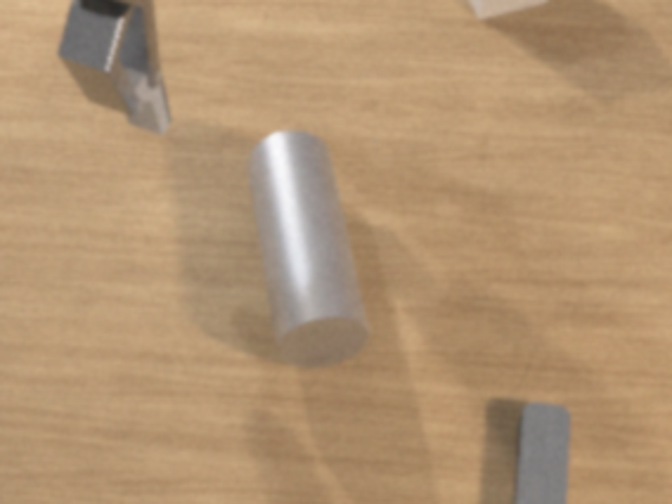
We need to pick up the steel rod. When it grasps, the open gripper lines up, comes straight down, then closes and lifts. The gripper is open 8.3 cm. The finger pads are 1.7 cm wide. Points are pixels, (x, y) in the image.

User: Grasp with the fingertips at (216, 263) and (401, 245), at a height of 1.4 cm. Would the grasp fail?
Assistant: No
